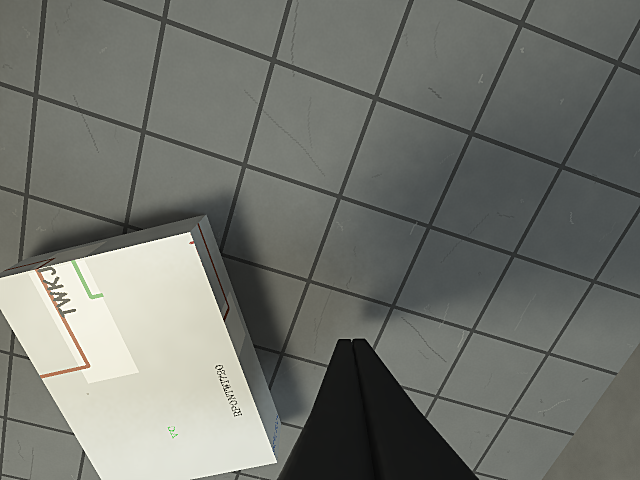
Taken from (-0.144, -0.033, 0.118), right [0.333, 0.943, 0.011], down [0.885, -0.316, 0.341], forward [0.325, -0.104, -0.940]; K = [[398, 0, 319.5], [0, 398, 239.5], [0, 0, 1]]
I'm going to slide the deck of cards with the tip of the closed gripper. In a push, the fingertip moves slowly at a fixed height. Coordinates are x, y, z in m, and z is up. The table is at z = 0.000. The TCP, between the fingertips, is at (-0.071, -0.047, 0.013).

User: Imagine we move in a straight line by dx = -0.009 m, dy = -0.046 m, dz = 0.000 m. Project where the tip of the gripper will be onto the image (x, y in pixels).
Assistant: (204, 365)

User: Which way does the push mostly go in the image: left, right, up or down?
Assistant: left

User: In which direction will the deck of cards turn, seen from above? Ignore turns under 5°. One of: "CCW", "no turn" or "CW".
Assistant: no turn

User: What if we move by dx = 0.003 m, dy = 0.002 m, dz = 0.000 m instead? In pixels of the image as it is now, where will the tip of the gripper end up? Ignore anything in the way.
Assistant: (361, 352)
